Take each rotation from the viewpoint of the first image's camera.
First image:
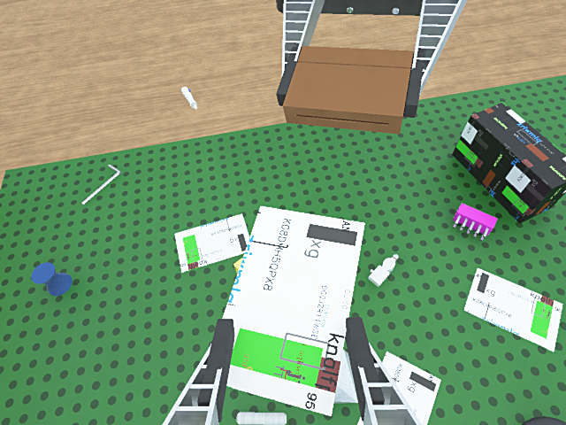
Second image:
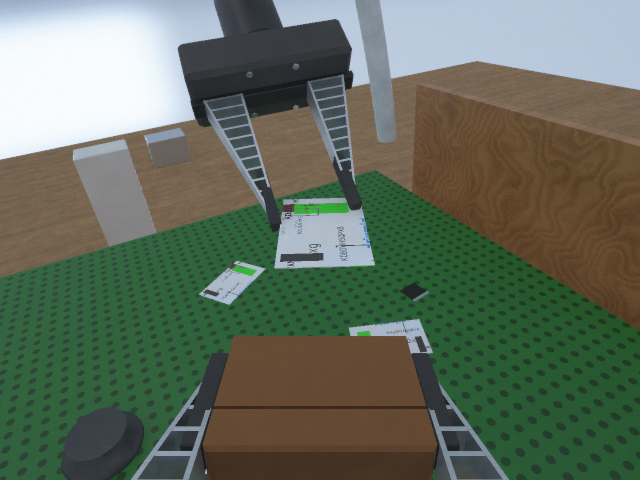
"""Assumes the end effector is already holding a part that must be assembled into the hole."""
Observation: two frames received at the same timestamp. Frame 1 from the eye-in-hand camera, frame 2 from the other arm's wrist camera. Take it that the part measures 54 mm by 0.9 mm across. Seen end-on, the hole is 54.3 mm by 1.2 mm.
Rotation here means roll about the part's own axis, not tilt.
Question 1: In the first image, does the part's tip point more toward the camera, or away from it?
away
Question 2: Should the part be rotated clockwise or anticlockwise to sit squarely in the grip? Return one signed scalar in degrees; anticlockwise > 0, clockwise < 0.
-6
